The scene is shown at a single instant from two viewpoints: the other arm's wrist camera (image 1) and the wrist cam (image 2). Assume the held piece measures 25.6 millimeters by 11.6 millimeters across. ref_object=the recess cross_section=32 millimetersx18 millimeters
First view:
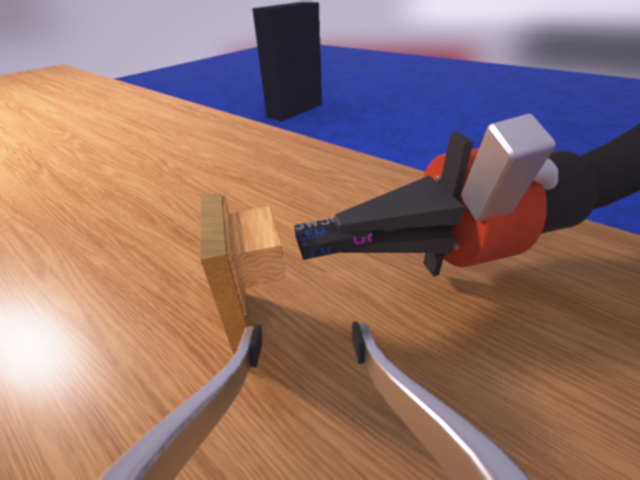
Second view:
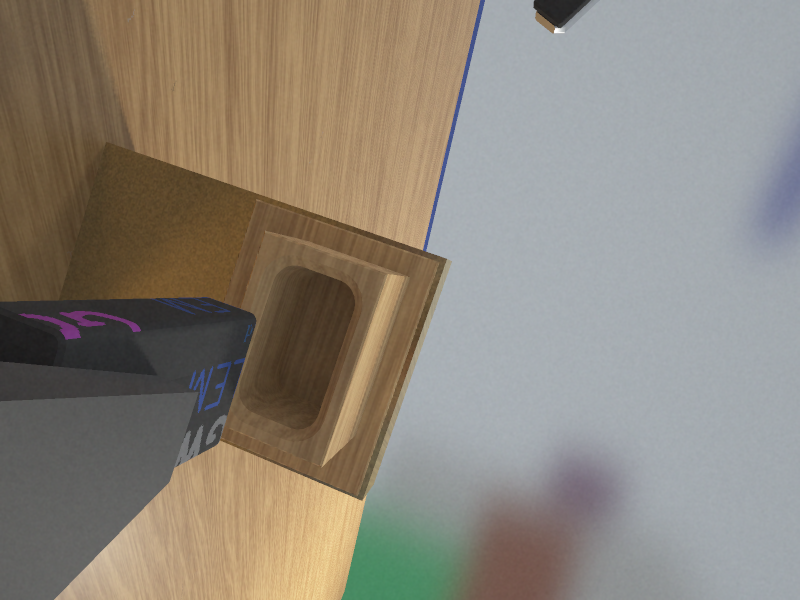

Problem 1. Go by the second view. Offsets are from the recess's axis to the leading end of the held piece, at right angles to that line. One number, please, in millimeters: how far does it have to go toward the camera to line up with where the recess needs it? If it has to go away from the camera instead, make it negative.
+11 mm
